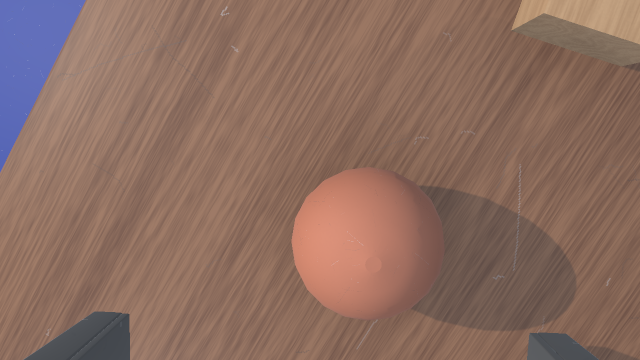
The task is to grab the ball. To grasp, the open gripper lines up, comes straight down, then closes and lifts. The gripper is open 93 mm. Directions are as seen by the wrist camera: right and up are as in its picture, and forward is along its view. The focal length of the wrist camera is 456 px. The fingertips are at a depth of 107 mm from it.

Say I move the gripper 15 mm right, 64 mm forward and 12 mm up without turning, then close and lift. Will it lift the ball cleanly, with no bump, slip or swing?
No.

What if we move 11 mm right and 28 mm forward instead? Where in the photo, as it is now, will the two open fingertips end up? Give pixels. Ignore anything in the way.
(207, 308) and (522, 322)
